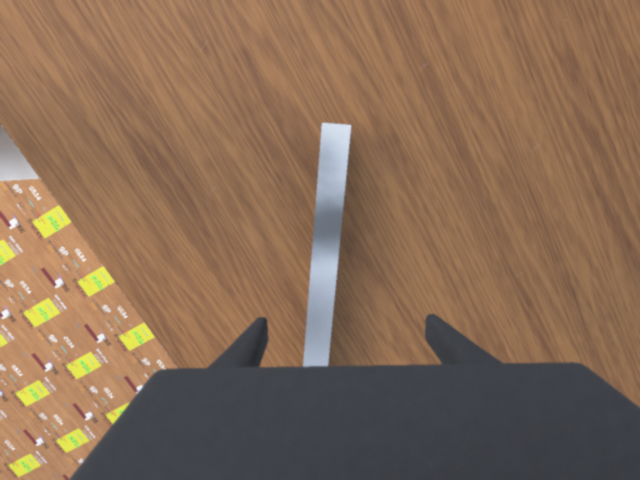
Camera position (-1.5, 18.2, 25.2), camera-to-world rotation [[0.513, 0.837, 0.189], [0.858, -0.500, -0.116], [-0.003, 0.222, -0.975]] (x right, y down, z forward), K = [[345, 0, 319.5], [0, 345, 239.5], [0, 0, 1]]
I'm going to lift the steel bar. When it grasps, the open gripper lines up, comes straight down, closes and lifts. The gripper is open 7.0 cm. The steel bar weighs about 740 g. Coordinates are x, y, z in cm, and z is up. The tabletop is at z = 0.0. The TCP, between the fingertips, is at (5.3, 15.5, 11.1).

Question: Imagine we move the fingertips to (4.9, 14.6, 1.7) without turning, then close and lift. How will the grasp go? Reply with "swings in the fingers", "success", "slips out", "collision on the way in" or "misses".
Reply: success
